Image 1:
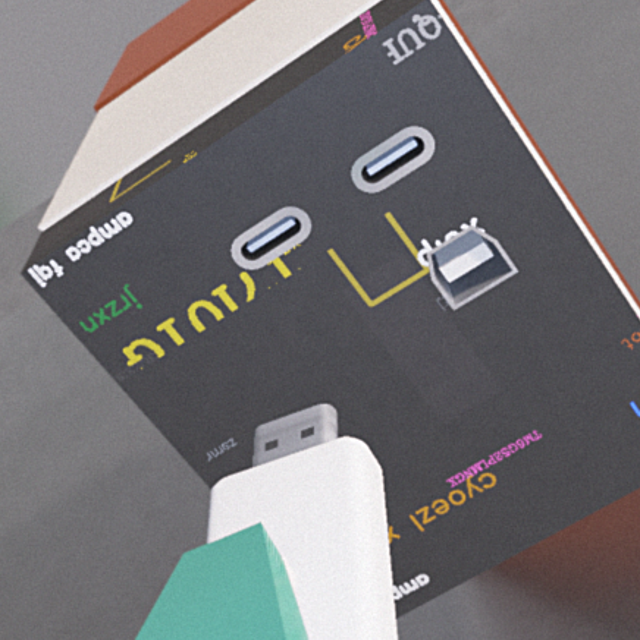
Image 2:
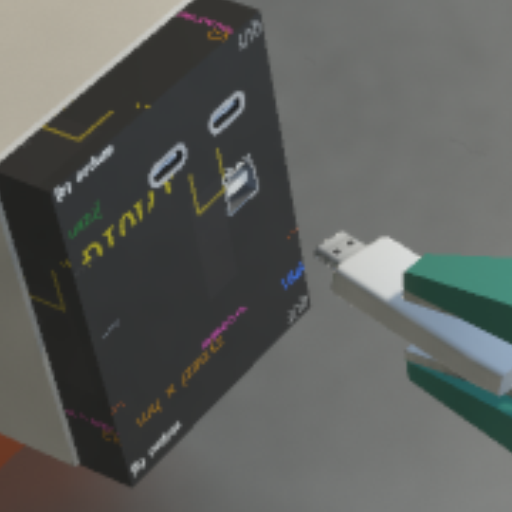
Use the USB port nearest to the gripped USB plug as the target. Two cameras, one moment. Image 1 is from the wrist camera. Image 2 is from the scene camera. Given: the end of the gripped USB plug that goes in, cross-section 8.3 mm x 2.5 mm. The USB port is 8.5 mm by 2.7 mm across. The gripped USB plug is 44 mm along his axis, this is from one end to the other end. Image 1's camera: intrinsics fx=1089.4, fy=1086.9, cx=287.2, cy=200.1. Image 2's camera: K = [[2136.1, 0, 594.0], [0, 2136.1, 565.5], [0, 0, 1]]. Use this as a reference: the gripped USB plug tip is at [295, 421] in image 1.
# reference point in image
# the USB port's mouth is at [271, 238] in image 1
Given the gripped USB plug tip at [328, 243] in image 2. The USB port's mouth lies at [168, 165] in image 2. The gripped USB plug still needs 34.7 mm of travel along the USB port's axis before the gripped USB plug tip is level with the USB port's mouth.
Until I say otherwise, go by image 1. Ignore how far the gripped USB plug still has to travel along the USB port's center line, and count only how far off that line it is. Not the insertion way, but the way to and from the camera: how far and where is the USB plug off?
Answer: 3 mm too far from the camera

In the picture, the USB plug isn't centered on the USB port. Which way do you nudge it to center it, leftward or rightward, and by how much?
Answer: Leftward, 3 mm

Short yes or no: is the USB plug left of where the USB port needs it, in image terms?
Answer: No

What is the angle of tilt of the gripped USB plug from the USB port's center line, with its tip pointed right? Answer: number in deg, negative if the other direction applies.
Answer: 0

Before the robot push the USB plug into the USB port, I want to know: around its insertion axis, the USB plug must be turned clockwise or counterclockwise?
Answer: Counterclockwise

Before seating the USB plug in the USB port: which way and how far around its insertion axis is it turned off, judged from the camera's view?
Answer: clockwise 9°

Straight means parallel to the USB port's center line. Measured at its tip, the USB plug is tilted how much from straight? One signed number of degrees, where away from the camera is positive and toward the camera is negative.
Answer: -11°
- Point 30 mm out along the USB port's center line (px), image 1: [268, 363]
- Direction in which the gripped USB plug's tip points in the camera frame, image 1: [0.00, -0.55, 0.84]
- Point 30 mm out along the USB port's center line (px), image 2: [303, 216]
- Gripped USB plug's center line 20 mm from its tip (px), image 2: [415, 299]
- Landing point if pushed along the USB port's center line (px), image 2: [172, 184]
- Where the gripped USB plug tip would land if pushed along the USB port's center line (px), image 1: [292, 264]

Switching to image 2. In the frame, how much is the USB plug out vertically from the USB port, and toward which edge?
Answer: 3 mm, toward the bottom edge

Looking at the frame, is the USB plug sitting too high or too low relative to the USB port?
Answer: Too low
